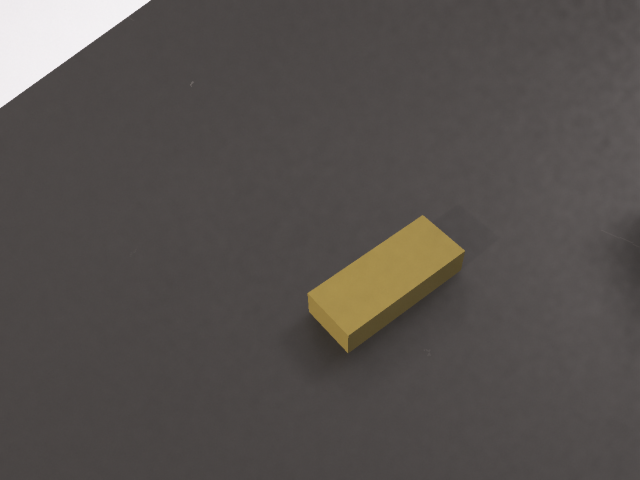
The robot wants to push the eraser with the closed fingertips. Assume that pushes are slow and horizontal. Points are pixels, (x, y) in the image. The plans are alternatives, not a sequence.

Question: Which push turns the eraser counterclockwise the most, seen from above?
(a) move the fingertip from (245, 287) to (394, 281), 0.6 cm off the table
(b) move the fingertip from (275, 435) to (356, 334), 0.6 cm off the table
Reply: (a)

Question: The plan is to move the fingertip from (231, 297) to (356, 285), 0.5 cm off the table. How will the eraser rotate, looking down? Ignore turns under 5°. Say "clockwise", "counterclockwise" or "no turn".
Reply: counterclockwise

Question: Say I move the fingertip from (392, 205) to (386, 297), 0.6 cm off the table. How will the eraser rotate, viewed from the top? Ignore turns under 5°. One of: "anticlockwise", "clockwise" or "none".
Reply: clockwise

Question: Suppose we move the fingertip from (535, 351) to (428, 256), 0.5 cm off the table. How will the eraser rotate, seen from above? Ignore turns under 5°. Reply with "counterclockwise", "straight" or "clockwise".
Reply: counterclockwise

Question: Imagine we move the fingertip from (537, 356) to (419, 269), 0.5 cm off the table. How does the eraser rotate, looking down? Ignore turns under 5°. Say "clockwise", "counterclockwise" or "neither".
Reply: counterclockwise

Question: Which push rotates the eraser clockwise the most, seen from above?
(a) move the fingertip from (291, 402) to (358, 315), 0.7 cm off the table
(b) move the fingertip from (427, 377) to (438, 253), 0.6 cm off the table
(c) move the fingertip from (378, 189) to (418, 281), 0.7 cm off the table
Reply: (c)
